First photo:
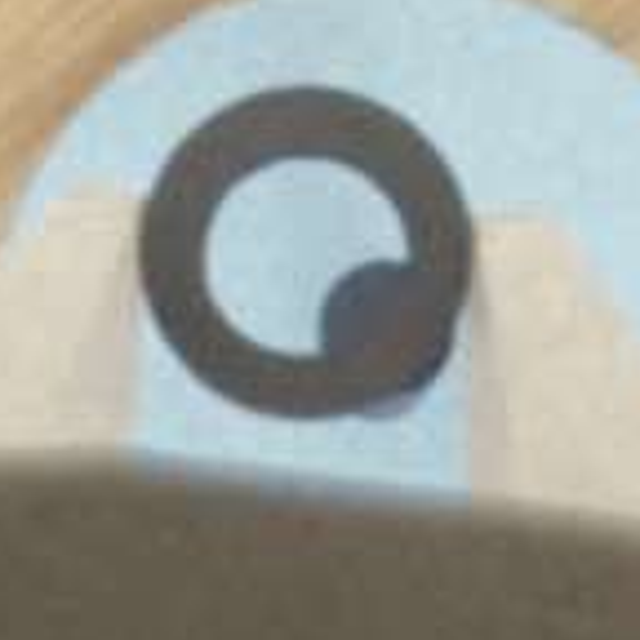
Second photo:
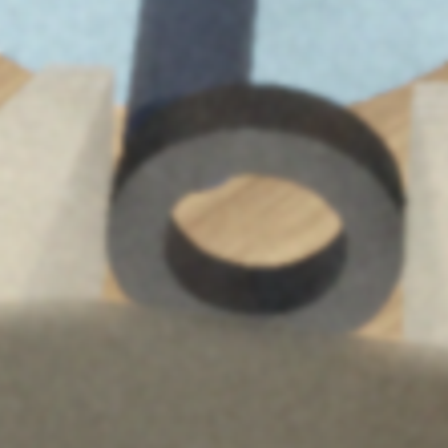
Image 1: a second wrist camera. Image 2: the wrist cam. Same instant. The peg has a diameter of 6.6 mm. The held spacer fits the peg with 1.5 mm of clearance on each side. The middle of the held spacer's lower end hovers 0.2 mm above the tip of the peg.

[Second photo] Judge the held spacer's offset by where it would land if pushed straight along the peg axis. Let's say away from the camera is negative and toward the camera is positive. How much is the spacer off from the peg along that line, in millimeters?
-3 mm
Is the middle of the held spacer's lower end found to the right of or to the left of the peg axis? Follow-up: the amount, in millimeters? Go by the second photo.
4 mm right
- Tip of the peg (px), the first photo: (386, 327)
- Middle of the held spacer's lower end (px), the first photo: (306, 259)
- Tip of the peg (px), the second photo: (184, 145)
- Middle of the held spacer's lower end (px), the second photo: (258, 196)
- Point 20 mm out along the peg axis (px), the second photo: (156, 410)
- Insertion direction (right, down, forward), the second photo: [0.07, -0.62, 0.78]
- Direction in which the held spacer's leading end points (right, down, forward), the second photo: [0.07, -0.62, 0.78]
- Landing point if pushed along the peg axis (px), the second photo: (258, 194)
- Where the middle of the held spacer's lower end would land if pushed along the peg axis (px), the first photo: (306, 259)
